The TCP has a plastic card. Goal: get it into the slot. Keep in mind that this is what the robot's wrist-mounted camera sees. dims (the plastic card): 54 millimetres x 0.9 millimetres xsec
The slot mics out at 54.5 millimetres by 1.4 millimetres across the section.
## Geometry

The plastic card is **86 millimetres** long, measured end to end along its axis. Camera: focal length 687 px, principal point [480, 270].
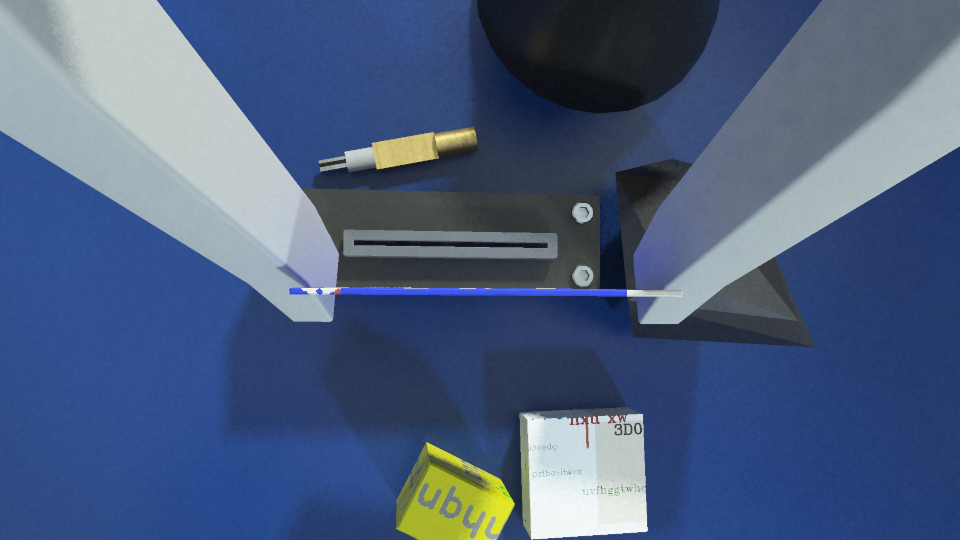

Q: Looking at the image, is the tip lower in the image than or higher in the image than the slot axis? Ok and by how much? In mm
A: Lower, 13.2 mm
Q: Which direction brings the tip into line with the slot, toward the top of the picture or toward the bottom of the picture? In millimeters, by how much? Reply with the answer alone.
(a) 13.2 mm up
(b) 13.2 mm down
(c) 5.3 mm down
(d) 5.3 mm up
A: a
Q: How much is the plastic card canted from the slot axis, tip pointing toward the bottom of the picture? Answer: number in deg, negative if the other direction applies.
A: -2
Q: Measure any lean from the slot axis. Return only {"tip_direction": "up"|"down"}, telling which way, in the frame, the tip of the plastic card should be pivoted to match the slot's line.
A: {"tip_direction": "down"}
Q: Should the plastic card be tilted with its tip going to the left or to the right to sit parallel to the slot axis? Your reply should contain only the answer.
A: Left
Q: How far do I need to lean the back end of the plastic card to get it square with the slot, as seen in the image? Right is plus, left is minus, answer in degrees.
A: 7°
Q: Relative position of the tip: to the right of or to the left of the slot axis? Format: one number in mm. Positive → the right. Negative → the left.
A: 7.9
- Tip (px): [485, 289]
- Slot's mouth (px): [452, 244]
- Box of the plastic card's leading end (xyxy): [388, 287, 583, 292]
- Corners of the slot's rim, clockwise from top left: [357, 240], [544, 242], [544, 247], [357, 245]
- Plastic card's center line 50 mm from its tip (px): [485, 290]
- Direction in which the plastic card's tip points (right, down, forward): [0.01, 0.03, 1.00]
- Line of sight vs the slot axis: 7°
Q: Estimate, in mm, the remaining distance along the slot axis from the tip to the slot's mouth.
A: Can't tell exactly when looking along the axis: probably 5 to 26 mm. A side view would help.
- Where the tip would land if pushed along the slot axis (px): [479, 291]
